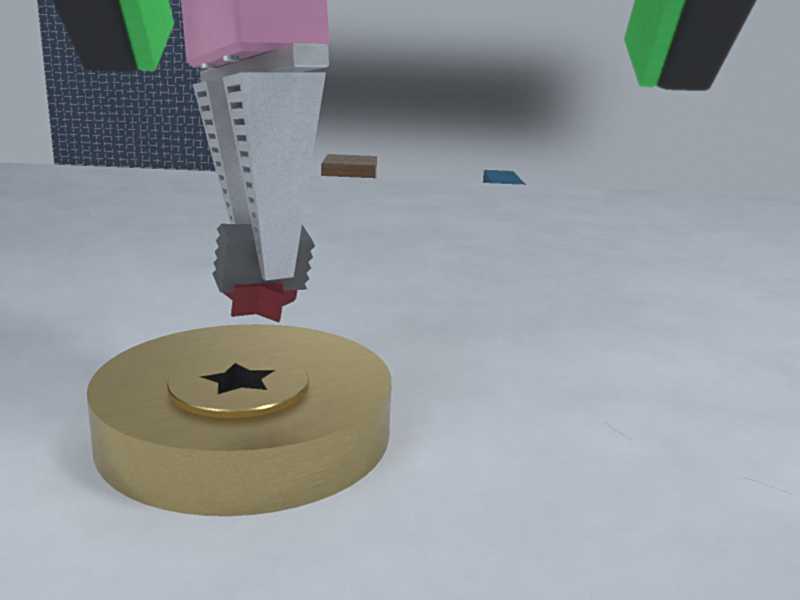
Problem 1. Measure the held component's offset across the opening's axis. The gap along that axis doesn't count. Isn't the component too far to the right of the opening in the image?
Yes
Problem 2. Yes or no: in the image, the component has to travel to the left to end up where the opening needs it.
Yes
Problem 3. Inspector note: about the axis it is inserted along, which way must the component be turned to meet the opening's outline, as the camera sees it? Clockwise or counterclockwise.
counterclockwise
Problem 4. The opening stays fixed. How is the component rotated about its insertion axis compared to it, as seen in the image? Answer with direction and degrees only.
clockwise 10.0 degrees
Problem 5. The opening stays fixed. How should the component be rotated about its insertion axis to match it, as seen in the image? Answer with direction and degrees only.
counterclockwise 10.0 degrees
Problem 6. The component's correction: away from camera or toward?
Toward the camera.
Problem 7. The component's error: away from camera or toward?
Away from the camera.
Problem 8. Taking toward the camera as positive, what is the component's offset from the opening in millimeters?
-3.9 mm
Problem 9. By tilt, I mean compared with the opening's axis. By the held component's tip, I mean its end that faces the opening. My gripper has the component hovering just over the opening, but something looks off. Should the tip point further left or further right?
Further right.
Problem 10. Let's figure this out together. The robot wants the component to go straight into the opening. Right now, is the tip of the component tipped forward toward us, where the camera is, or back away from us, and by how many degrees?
Back away from us, 13.2 degrees.
